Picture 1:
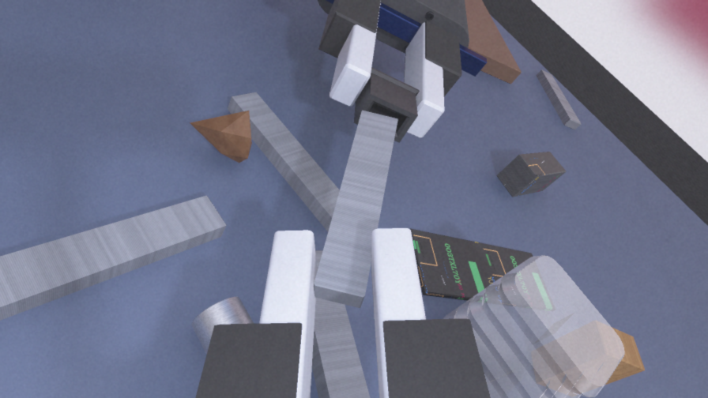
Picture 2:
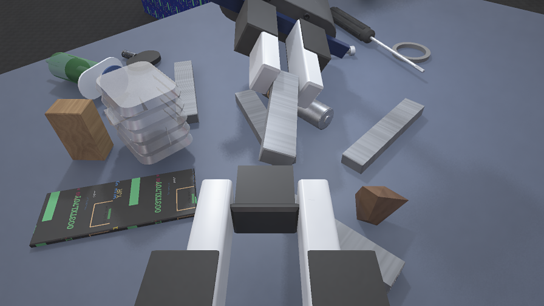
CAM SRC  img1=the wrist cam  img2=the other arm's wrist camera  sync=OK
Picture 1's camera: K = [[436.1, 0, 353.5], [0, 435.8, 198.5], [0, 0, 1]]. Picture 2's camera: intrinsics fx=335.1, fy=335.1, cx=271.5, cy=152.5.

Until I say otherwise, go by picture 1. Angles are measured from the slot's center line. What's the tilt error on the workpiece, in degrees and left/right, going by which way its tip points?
8° right
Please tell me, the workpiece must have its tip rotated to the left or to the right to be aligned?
To the left.
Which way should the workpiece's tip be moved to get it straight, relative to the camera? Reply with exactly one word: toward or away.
away
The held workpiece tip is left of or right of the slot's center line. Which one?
left
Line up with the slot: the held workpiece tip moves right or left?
right
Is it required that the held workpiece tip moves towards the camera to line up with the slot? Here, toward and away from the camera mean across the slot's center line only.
no
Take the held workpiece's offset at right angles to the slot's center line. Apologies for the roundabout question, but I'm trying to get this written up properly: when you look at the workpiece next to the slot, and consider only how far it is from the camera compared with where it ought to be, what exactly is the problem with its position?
It's too close to the camera
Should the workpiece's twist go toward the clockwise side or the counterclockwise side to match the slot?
clockwise
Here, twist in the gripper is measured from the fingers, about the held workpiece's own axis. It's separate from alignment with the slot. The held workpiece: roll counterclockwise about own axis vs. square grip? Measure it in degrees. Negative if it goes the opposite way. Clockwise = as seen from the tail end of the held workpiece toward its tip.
-9
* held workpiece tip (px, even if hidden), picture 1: [378, 121]
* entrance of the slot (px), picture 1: [385, 119]
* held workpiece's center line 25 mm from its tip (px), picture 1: [369, 159]
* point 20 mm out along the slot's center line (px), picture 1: [385, 144]
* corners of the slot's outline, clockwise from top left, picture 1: [373, 103], [407, 118], [396, 134], [364, 120]
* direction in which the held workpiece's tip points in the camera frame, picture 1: [0.18, -0.74, 0.64]
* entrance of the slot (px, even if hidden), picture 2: [265, 177]
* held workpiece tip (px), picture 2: [276, 159]
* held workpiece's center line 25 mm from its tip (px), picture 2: [279, 130]
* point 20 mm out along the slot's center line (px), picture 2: [266, 146]
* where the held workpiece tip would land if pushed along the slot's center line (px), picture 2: [276, 173]
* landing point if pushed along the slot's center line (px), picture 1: [378, 110]
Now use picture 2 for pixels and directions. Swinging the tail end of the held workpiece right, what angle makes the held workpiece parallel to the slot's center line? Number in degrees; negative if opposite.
-4
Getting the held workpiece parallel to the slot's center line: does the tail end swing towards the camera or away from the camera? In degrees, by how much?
9 degrees towards
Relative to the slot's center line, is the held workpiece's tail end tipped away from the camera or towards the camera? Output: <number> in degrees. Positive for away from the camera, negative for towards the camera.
9
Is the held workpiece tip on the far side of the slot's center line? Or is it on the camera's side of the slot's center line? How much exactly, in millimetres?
3 mm to the camera's side
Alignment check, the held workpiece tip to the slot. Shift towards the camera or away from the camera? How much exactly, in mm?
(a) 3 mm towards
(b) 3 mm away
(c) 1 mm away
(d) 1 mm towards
b
